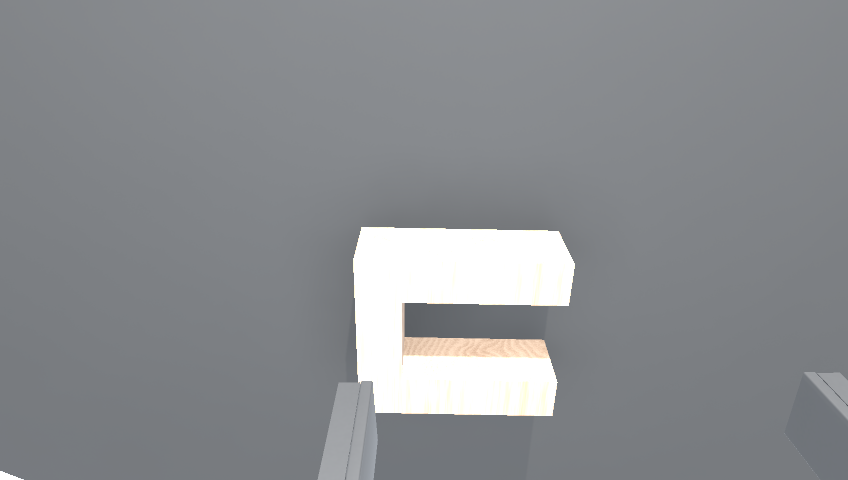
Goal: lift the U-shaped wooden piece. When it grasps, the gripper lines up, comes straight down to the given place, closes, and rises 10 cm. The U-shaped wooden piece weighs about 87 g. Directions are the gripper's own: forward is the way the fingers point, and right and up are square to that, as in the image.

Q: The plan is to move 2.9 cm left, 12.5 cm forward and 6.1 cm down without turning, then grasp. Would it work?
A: Yes.

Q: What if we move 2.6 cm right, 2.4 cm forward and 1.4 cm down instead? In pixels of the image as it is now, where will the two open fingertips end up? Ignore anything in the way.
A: (489, 385) and (828, 379)

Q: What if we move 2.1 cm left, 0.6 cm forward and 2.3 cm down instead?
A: (293, 469) and (660, 462)

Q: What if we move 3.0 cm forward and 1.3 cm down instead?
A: (388, 370) and (715, 363)
